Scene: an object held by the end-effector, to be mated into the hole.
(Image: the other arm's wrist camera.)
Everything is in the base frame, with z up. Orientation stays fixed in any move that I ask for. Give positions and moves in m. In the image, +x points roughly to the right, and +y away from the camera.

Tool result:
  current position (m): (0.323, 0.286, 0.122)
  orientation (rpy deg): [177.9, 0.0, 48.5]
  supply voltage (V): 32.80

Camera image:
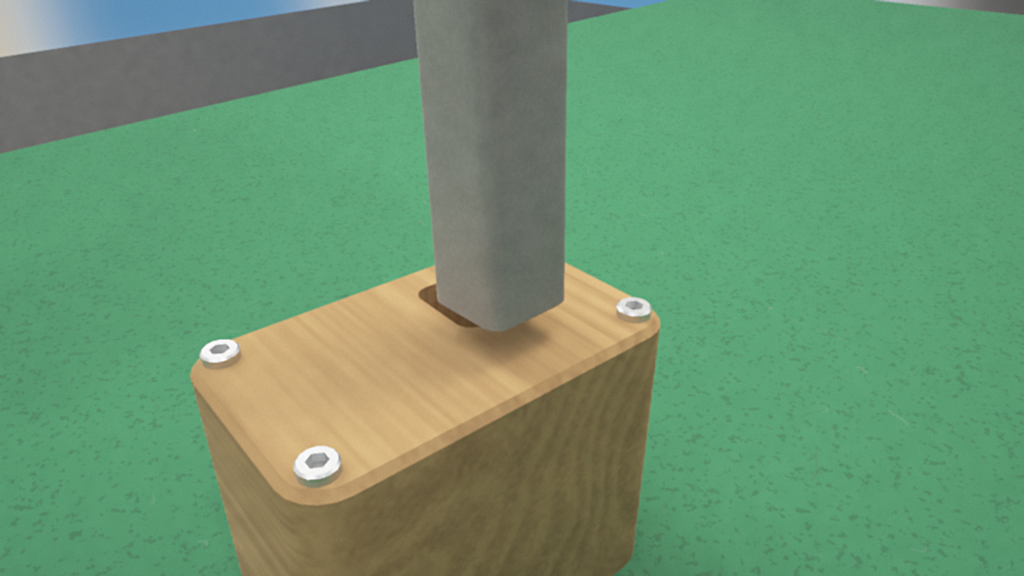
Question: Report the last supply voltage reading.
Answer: 32.80 V
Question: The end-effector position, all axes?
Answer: (0.323, 0.286, 0.122)
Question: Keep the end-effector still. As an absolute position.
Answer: (0.323, 0.286, 0.122)
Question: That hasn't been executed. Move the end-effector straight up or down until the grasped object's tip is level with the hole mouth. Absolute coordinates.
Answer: (0.323, 0.286, 0.116)
